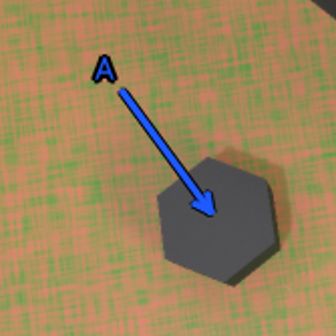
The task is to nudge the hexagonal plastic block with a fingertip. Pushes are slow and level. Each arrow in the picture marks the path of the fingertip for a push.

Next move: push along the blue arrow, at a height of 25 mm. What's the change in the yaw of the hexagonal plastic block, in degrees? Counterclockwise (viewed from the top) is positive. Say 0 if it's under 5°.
0
